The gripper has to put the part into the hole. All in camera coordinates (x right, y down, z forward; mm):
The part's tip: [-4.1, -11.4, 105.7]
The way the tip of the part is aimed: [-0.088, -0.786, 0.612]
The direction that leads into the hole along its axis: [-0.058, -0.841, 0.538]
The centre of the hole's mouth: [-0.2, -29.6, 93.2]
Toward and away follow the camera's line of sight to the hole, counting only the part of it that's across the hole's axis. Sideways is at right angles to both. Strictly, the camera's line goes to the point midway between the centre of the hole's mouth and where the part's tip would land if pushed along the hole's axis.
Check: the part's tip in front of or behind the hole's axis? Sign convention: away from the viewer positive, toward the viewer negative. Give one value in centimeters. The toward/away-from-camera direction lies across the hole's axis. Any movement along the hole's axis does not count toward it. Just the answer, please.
2.0
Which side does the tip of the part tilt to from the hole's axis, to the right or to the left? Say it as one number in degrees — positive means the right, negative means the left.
-1.9
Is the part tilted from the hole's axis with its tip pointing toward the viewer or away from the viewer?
Away
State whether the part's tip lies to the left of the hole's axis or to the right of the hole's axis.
Left
